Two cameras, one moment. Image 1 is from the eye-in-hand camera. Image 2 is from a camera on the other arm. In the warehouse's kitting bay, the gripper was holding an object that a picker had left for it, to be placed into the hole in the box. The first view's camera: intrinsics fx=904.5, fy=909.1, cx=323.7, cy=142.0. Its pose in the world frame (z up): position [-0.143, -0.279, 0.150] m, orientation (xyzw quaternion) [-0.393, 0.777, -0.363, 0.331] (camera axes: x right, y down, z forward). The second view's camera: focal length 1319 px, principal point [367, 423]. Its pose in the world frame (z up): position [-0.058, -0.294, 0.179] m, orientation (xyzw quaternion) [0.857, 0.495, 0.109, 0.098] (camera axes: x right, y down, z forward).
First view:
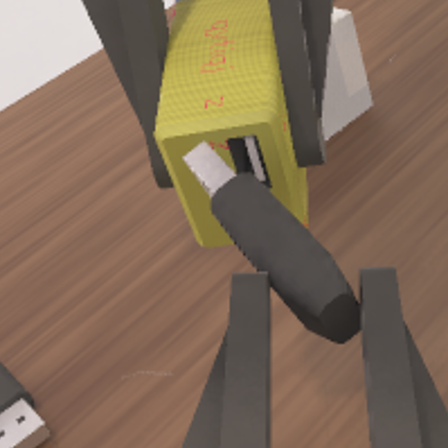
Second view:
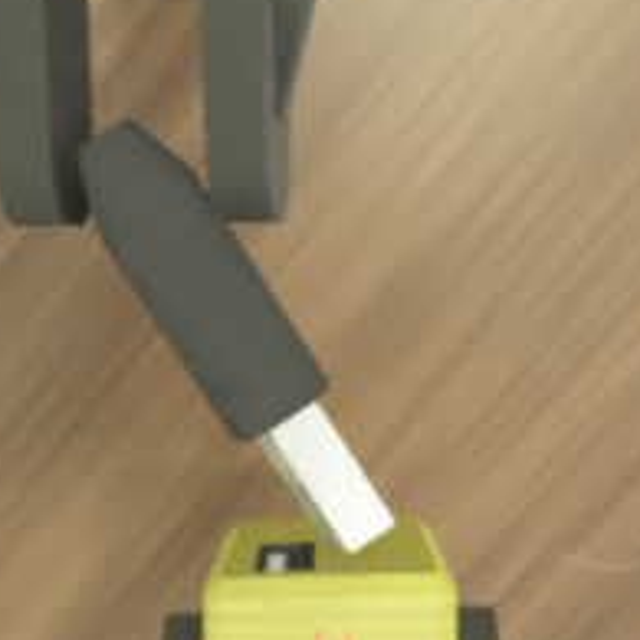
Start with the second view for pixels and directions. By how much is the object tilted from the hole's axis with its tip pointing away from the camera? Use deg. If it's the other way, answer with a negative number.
0
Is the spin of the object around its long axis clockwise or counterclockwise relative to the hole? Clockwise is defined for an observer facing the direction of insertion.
counterclockwise
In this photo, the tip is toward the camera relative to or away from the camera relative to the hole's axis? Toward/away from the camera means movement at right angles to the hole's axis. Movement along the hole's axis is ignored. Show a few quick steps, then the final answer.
The second view: tip at [359, 533], hole at [285, 556]
The first view: tip at [208, 171], hole at [249, 164]
Let g be the gap along the axis, d the offset away from the second view's camera, and s the offset to the right in the second view
s ≈ 6.3 mm
In the second view it looks 1.7 mm out along the axis: 0.98 g + 0.2 d - 0.01 s = 1.7
In the first view it looks 1.3 mm out along the axis: 0.69 g + 0.7 d + 0.18 s = 1.3
Solving: g = 2.2 mm, d = -1.9 mm
=> toward
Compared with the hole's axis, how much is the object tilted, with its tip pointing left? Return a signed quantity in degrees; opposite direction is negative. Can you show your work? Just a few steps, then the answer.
Tip at [359, 533]
30 mm back along its center line: [162, 232]
If it were straight, that would be at [352, 174]
The difference has a component of 191.9 px left
At about 12.15 px/mm, that's 191.9 / 12.15 = 15.8 mm
Its tail end leans asin(15.8 / 30) = 32° that way, so its tip points right
=> -32
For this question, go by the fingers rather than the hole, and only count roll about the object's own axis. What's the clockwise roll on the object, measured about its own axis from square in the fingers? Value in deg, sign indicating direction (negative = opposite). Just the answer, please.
-22
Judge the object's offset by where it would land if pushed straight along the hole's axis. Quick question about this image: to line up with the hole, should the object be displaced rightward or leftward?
It should be displaced leftward.
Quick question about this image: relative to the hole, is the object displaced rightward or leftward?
It's displaced rightward.
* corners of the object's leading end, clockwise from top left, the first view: [181, 157], [204, 139], [234, 184], [213, 201]
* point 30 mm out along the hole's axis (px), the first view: [245, 312]
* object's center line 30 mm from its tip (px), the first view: [308, 281]
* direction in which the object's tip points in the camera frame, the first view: [-0.55, -0.49, 0.68]
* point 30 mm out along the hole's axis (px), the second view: [277, 204]
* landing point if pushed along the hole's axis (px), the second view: [359, 559]
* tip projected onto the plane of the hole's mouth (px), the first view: [209, 161]
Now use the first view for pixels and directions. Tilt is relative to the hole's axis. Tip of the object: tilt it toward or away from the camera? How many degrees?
Toward, 10°
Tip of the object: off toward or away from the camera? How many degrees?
Away, 10°
